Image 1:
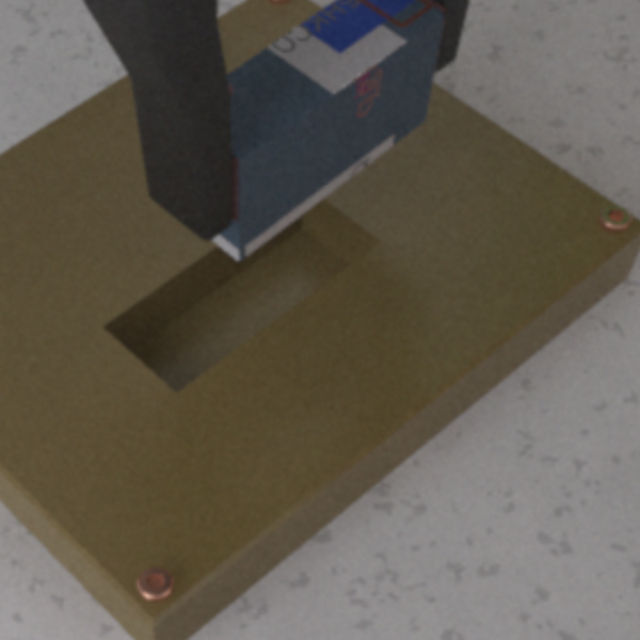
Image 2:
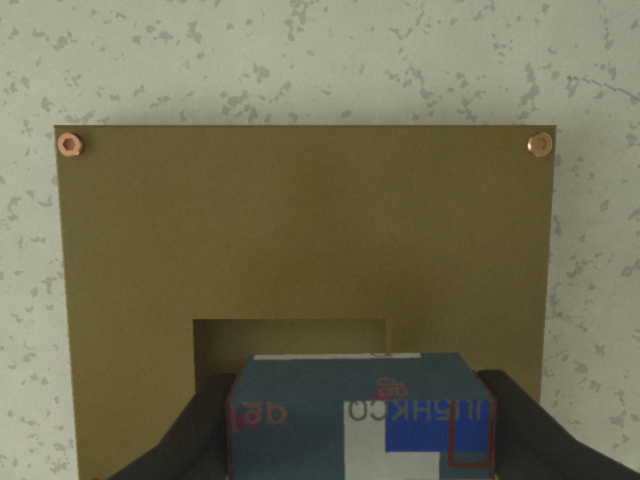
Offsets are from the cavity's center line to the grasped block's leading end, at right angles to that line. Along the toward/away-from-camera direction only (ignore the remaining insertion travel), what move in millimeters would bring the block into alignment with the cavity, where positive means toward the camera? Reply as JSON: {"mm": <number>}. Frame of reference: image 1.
{"mm": 12}
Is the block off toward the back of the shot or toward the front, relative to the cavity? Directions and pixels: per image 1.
Toward the back
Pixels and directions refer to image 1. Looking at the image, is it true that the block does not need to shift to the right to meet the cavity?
Yes
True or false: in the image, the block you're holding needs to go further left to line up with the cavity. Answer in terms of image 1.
True
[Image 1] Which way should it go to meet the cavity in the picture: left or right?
Left
